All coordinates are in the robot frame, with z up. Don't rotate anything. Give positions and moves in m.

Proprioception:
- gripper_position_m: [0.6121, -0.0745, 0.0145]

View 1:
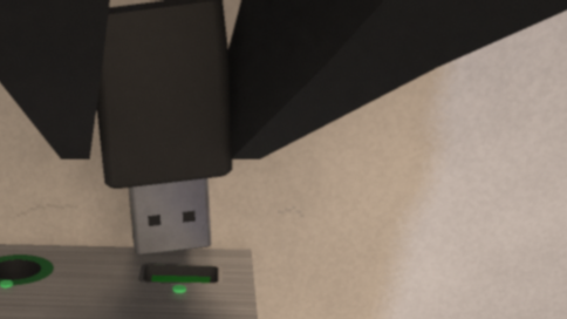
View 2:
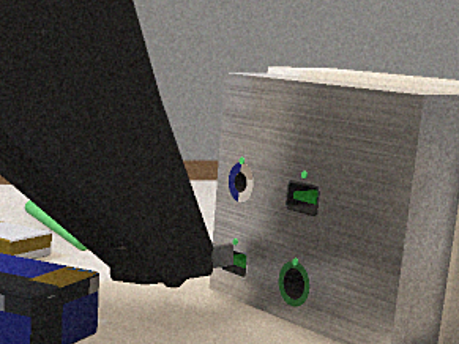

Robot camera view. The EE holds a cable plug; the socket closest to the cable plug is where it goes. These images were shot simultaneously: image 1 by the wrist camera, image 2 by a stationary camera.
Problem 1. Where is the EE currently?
[0.6121, -0.0745, 0.0145]
